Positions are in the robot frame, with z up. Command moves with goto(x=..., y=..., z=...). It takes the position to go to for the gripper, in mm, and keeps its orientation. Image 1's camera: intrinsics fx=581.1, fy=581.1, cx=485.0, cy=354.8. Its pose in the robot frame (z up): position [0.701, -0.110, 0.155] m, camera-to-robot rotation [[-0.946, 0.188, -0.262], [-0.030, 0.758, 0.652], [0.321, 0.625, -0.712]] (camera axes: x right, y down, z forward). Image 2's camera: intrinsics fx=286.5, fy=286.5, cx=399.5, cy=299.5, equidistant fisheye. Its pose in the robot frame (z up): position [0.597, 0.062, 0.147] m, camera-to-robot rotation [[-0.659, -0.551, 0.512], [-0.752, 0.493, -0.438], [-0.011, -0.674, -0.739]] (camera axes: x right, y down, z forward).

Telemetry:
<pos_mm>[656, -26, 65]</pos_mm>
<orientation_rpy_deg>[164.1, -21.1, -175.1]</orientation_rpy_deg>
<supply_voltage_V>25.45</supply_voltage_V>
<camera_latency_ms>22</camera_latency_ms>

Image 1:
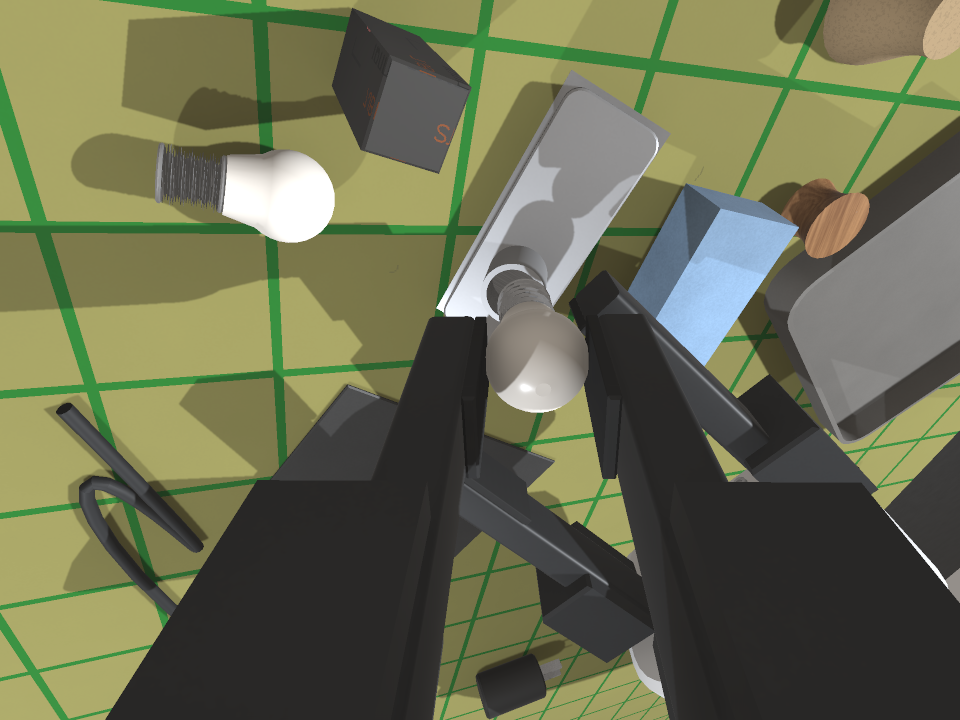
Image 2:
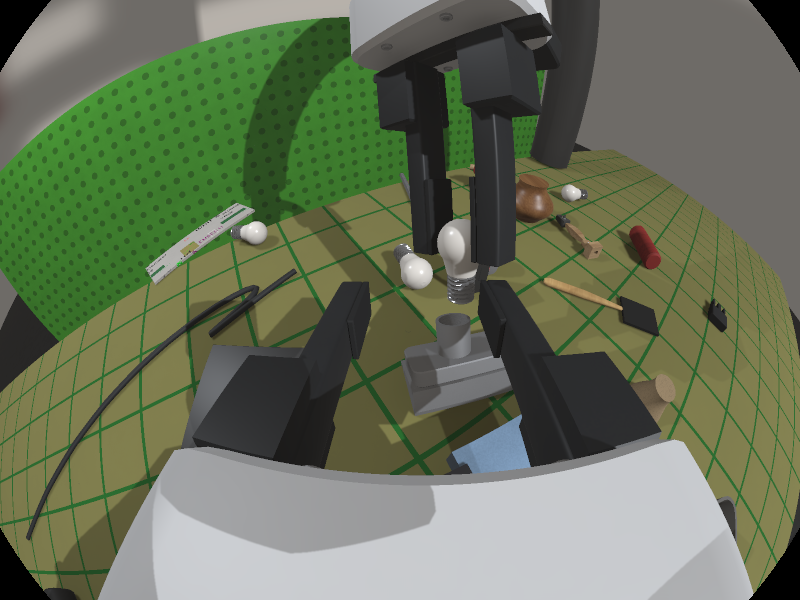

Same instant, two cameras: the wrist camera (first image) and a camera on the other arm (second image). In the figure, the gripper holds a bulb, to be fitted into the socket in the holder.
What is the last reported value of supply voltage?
25.45 V
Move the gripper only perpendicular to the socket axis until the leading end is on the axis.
goto(x=659, y=-23, z=64)
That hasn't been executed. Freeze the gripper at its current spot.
goto(x=656, y=-26, z=65)
